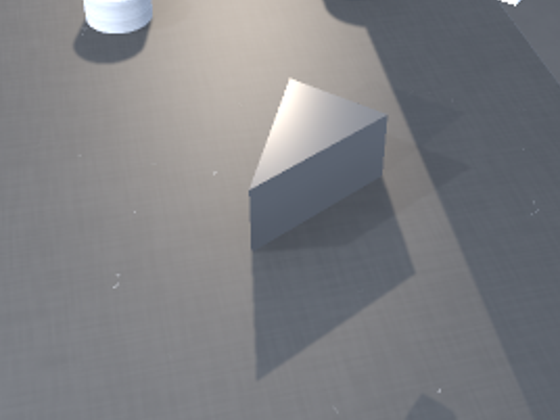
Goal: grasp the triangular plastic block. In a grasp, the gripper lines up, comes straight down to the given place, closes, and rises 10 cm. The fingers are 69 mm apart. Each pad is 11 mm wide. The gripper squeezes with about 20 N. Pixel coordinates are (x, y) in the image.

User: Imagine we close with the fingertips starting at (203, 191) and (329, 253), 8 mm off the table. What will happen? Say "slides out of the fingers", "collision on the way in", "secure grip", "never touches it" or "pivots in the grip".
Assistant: secure grip
